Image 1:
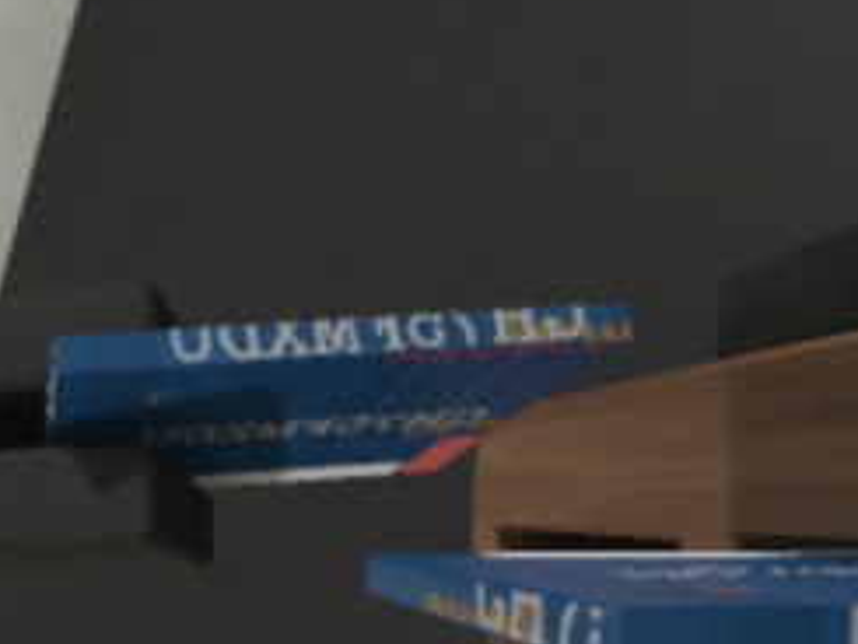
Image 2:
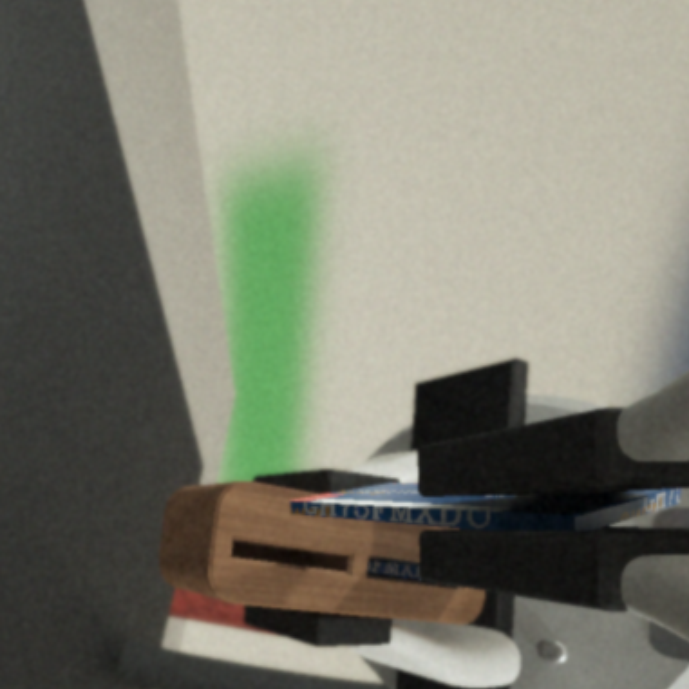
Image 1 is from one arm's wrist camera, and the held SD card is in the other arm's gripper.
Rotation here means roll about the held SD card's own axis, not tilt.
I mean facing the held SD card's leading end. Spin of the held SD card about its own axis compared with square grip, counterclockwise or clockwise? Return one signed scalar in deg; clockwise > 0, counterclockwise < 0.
+7
